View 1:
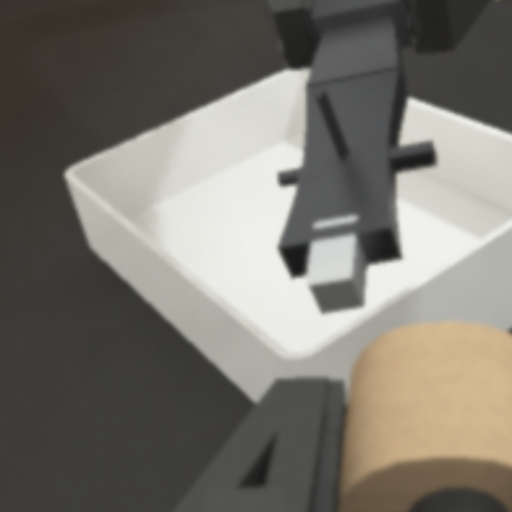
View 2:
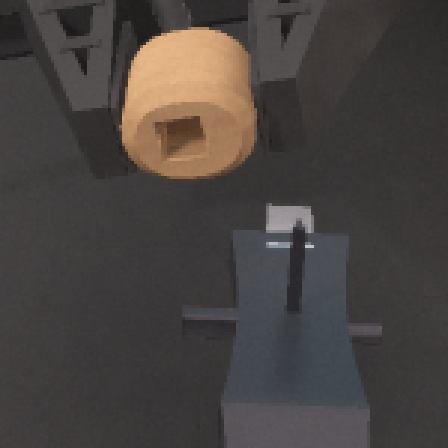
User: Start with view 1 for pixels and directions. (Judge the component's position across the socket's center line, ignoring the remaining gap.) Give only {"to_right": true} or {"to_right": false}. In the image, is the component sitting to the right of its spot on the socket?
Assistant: {"to_right": false}

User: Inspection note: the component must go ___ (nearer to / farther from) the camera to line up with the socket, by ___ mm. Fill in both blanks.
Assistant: Nearer to, 5.5 mm

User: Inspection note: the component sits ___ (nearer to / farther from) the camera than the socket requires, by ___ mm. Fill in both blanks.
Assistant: Farther from, 5.5 mm

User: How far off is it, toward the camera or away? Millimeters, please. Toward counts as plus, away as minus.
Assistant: -5.5 mm

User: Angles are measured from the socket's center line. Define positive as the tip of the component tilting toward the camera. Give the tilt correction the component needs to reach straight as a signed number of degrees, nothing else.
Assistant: 7
